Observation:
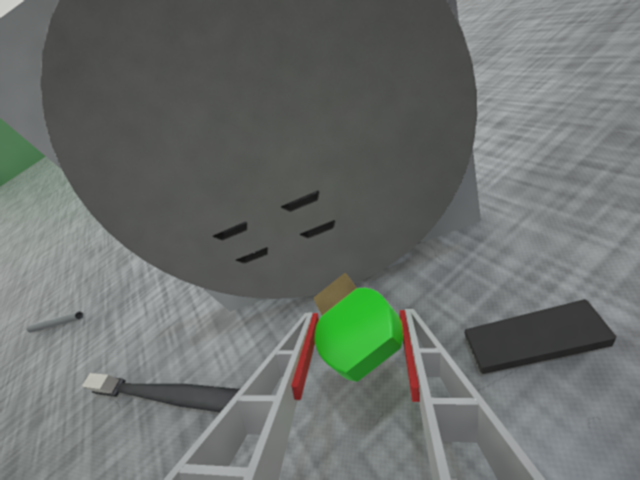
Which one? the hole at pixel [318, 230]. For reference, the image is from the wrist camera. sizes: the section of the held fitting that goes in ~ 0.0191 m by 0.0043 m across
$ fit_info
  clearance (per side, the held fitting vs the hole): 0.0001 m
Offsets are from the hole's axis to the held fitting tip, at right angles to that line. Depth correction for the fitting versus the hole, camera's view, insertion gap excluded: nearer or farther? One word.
nearer

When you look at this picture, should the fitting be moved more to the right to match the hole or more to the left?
left

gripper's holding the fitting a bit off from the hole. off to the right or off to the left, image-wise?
to the right

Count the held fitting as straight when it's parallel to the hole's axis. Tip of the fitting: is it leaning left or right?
Left.

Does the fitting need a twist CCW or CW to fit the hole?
It needs an 8° twist CW.

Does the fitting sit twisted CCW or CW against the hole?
It sits twisted 8° CCW.

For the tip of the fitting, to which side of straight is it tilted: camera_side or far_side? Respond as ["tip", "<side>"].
["tip", "far_side"]

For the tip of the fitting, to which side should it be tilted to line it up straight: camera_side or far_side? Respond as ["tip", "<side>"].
["tip", "camera_side"]

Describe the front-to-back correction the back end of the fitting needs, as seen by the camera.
Leaning away from the camera
